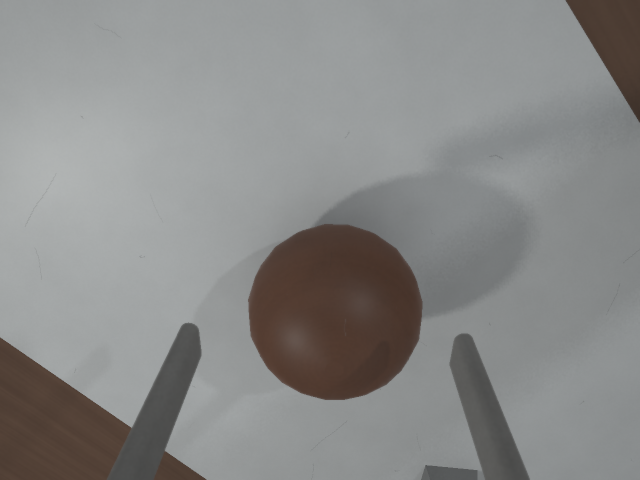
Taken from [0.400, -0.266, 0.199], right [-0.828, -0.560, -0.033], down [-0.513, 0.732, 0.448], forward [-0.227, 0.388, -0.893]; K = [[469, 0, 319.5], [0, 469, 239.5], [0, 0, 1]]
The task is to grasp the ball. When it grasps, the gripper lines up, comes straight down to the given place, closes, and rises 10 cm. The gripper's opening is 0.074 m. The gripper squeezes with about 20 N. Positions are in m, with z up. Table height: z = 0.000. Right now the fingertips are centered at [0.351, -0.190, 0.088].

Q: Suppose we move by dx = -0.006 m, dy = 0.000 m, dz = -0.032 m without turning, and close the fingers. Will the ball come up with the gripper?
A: No
